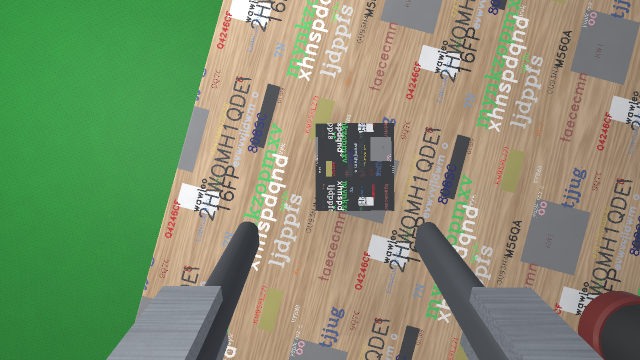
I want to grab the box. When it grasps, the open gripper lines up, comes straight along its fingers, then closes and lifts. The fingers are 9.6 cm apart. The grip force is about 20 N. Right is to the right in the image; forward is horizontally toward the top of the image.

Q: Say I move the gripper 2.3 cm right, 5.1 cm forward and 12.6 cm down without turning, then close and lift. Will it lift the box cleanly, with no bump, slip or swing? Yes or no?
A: Yes
